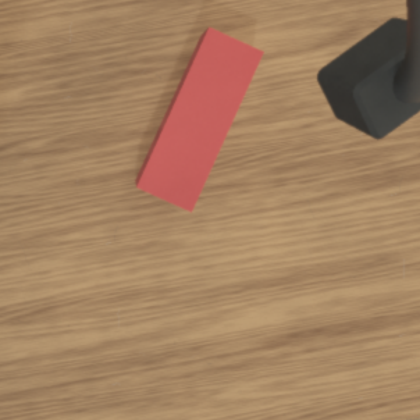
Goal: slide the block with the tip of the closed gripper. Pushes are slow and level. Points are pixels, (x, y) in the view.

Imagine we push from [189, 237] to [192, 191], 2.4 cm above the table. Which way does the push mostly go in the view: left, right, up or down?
up

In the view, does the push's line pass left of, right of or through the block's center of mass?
Through it

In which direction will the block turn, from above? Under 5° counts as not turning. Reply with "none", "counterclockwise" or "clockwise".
none
